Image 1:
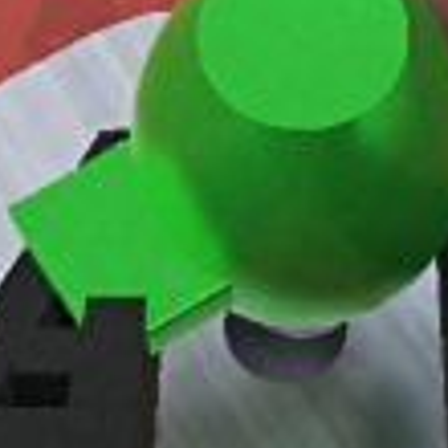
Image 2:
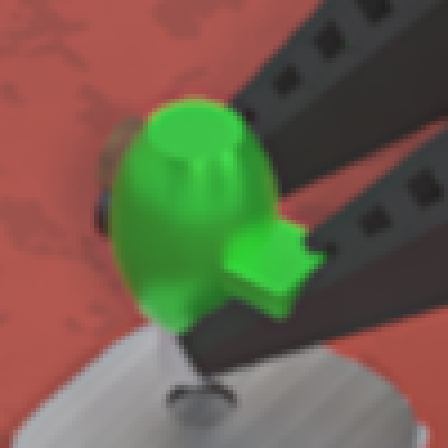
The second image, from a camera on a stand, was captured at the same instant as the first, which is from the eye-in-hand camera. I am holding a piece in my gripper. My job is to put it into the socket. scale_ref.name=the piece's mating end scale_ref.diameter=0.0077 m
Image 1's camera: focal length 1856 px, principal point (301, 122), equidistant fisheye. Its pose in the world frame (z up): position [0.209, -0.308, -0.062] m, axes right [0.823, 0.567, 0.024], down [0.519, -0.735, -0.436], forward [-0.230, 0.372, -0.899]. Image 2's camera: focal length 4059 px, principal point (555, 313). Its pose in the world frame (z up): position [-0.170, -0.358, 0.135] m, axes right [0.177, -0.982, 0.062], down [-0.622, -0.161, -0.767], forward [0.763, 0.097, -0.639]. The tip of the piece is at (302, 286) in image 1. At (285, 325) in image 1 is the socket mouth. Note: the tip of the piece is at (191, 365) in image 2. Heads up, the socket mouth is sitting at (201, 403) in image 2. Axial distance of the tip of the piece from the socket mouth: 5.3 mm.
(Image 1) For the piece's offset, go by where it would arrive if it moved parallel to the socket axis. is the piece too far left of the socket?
no
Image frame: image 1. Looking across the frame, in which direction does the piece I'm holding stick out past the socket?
To the right.
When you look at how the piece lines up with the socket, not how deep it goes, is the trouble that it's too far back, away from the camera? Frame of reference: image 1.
Yes
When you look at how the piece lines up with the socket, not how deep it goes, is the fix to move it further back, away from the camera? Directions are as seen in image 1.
No
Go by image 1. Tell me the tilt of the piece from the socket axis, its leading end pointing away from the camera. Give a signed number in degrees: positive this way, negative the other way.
0
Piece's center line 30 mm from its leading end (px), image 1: (302, 85)
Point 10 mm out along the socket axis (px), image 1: (288, 273)
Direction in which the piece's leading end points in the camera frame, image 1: [0.00, 0.44, 0.90]
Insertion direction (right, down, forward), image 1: [-0.02, 0.44, 0.90]
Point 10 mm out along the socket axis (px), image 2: (202, 339)
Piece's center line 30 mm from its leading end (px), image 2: (194, 170)
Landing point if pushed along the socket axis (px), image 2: (191, 399)
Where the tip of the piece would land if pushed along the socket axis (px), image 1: (300, 312)
